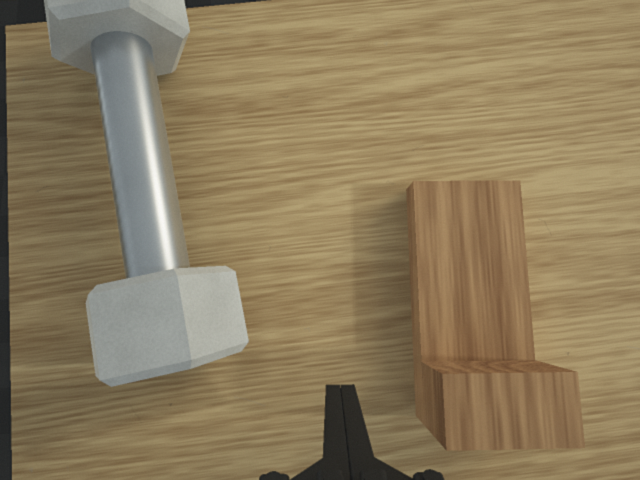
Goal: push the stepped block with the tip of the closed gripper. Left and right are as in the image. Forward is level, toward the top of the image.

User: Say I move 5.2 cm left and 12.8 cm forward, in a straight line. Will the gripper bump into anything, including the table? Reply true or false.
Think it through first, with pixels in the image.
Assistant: Path of the gripper's tip: [339, 404] to [211, 81]
Height above the table: 3.0 cm to 3.0 cm
Nothing is in the way.
Answer: false

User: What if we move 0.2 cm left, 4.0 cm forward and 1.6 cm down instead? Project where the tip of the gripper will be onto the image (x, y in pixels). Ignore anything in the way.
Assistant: [332, 295]
